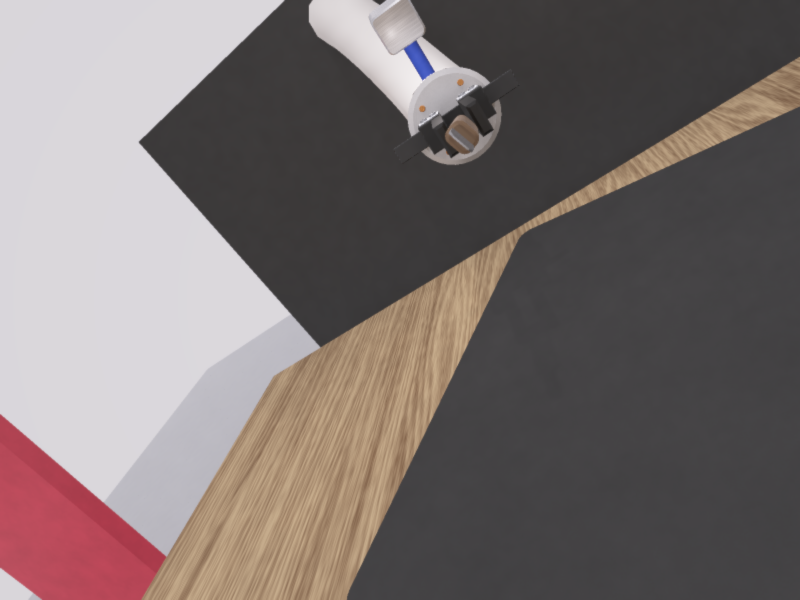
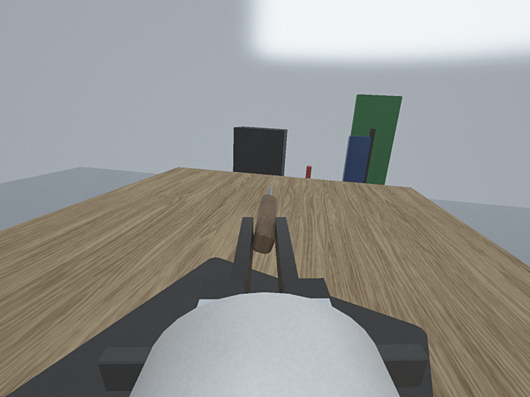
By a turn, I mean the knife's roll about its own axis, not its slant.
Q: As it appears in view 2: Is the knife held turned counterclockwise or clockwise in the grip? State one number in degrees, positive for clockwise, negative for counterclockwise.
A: 18
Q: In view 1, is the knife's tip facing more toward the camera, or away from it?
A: toward
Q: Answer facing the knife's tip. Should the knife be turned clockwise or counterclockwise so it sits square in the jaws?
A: clockwise
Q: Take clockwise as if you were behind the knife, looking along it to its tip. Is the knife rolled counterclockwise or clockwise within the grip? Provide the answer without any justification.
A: clockwise
